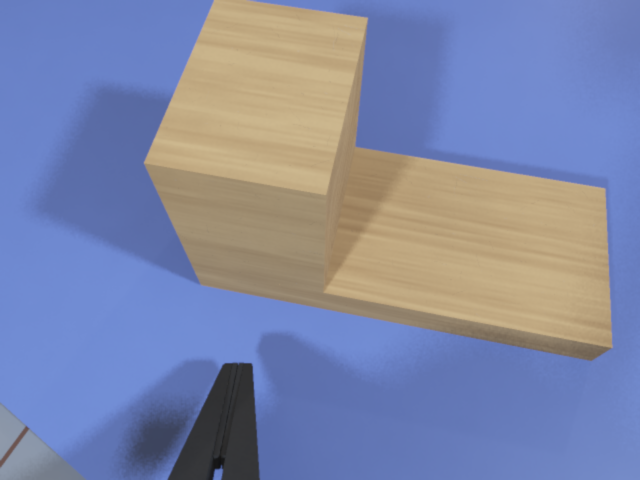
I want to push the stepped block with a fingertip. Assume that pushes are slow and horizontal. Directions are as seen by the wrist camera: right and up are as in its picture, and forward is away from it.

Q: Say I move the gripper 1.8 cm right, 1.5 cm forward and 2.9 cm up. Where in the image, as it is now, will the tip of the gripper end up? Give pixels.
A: (306, 258)

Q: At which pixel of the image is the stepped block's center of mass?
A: (335, 192)

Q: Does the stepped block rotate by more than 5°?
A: No.
